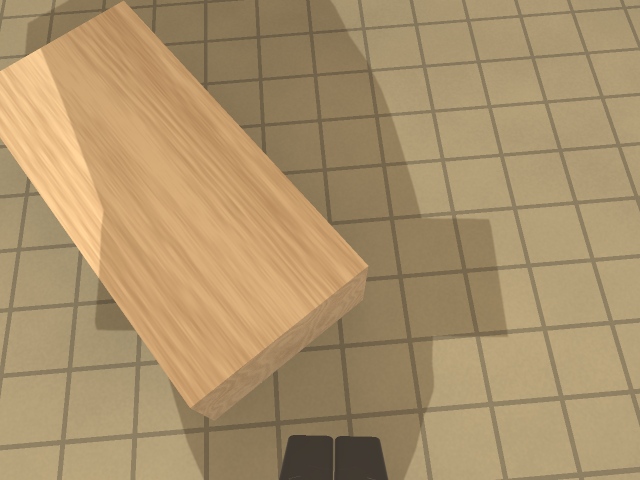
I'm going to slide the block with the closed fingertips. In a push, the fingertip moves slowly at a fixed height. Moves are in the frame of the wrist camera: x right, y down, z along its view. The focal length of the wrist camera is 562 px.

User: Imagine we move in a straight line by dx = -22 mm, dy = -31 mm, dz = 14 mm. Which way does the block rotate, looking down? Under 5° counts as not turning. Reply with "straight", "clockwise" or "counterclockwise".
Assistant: straight

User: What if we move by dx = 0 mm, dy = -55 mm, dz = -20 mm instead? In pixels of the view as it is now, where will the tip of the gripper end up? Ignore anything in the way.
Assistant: [336, 197]

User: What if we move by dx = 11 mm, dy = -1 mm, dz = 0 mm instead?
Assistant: [390, 472]
